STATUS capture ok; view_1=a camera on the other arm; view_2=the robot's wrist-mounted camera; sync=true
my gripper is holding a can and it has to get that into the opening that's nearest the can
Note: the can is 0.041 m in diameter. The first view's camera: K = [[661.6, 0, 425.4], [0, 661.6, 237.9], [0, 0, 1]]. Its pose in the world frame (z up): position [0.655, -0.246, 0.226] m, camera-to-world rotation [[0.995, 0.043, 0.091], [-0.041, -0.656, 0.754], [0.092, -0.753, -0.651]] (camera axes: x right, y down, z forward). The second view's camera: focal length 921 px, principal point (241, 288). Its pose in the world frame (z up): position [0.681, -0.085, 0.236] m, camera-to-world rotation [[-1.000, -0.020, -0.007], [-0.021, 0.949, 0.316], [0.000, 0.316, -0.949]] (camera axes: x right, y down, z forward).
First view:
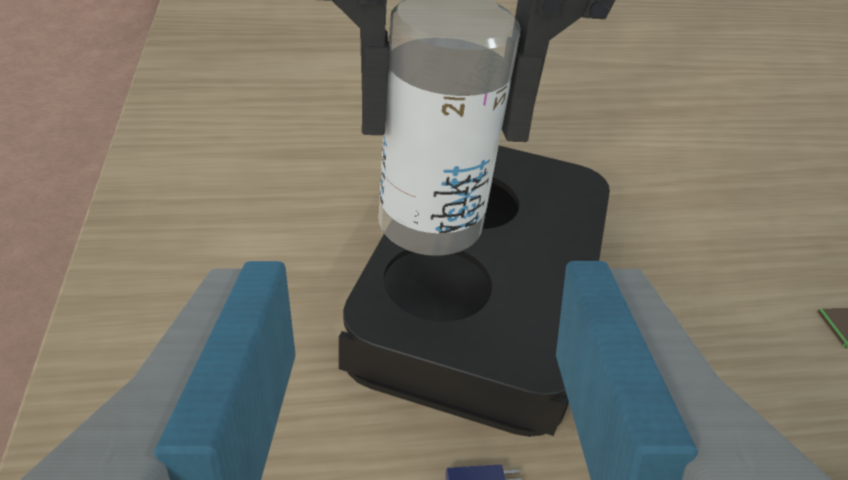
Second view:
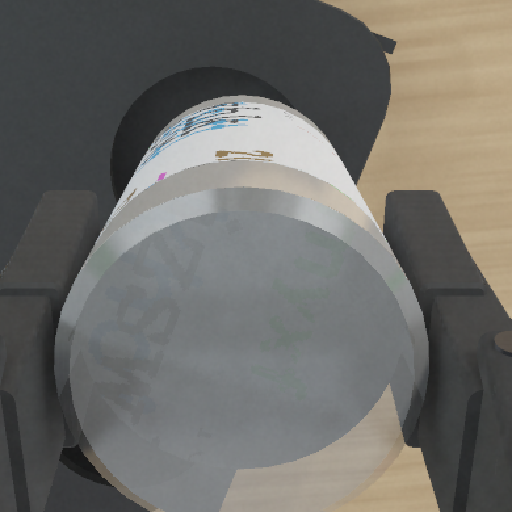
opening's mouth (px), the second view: (212, 171)
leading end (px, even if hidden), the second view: (241, 200)
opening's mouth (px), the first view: (438, 280)
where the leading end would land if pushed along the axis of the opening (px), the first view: (422, 281)
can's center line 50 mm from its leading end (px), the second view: (241, 278)
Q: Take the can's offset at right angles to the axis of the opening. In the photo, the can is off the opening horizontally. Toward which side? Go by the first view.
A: The left side
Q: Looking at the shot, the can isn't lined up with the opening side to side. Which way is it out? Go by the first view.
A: Left
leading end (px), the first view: (430, 223)
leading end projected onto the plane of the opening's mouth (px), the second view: (241, 169)
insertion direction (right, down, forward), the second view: [0.00, -0.32, 0.95]
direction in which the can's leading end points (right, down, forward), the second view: [0.00, -0.31, 0.95]
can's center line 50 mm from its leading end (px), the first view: (444, 113)
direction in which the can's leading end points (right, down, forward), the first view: [-0.09, 0.75, 0.65]
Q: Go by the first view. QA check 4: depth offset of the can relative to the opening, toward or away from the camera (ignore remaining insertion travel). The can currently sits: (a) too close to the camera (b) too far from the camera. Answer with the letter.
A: a
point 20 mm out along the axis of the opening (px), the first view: (443, 245)
